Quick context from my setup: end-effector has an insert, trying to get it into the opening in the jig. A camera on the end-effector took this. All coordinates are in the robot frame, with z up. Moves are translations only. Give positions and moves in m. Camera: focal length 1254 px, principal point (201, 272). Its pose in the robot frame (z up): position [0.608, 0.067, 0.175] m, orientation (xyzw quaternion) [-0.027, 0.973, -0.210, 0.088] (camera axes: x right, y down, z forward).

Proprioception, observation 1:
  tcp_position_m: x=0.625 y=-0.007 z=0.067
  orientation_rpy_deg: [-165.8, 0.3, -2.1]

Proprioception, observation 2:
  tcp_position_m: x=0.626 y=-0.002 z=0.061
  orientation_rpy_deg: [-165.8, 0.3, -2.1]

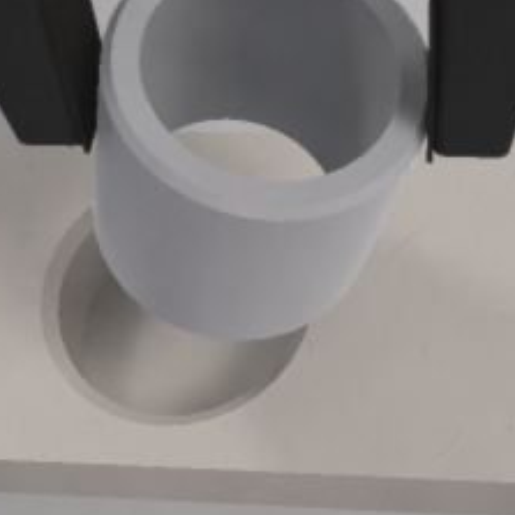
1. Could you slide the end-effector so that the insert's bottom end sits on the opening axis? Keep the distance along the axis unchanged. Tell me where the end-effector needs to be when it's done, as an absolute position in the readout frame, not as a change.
x=0.637 y=0.000 z=0.061
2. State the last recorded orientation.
[-165.8, 0.3, -2.1]
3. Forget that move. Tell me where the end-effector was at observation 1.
x=0.625 y=-0.007 z=0.067
